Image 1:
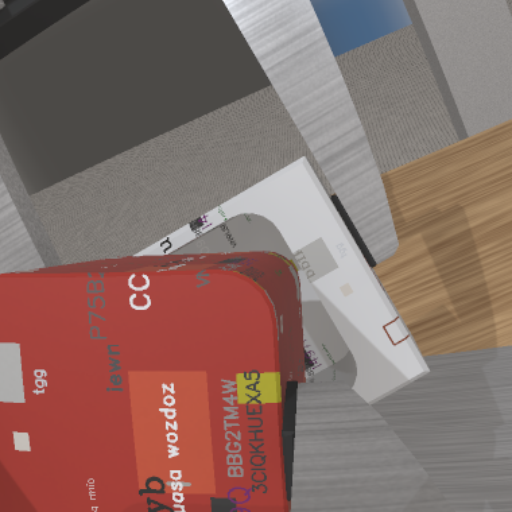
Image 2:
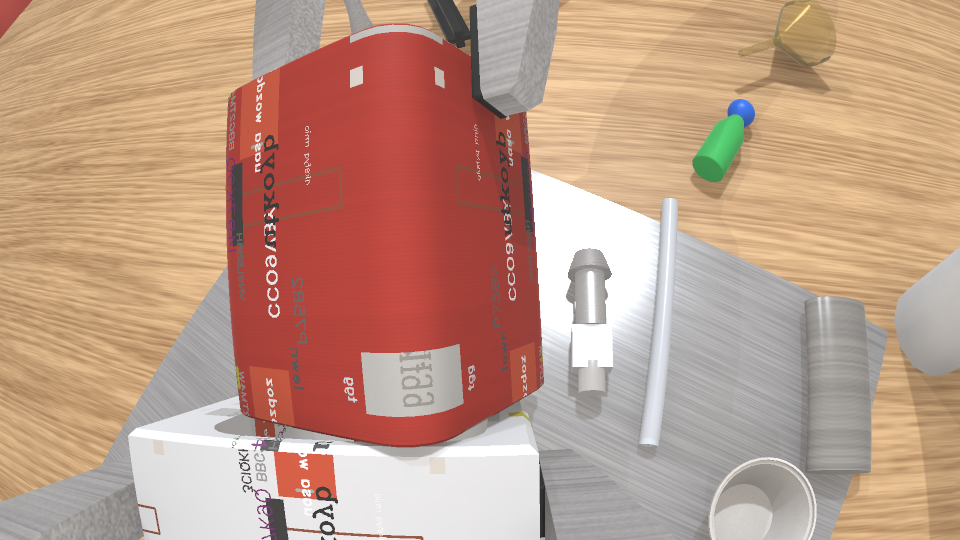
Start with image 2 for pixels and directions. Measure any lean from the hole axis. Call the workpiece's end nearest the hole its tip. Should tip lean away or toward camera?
toward

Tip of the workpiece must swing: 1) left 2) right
1

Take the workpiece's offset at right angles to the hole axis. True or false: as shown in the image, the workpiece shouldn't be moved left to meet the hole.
False

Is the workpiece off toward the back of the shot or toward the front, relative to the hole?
Toward the front

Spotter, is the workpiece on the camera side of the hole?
Yes
